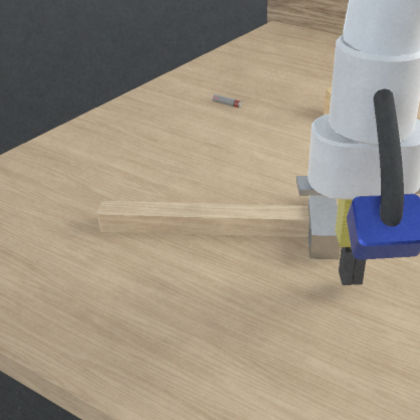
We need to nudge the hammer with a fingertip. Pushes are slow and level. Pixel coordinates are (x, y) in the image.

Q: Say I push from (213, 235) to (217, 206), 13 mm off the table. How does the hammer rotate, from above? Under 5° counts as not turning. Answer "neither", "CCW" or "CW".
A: CW
